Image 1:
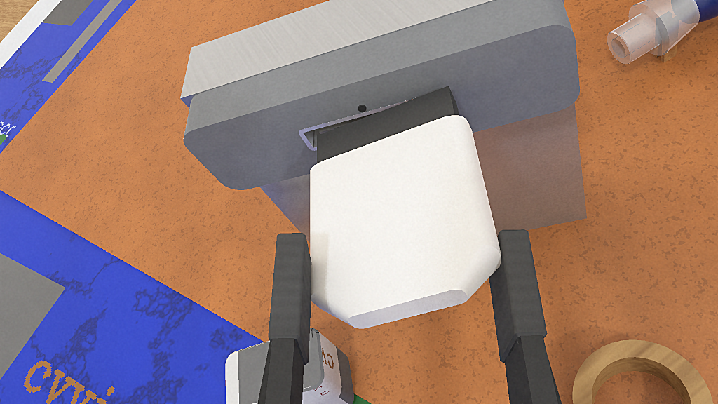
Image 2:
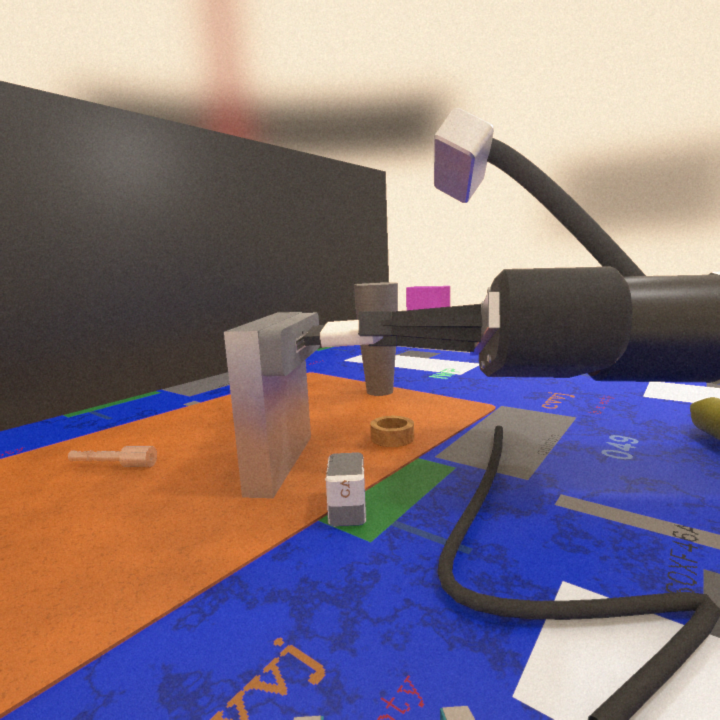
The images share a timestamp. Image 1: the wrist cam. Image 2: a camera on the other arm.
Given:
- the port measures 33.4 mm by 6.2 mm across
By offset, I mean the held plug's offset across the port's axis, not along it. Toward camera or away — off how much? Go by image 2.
4 mm away from the camera.
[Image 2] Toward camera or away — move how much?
4 mm toward the camera.
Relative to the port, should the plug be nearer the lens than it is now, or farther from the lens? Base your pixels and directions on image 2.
Nearer
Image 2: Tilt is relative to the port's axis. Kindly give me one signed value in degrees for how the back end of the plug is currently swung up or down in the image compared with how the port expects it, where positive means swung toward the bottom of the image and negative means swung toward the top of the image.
-3°
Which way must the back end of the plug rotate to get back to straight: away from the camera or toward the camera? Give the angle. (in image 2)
Toward the camera, 3°
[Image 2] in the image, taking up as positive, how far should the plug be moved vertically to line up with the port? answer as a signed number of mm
-4 mm
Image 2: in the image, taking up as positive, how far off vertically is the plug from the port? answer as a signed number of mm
+4 mm
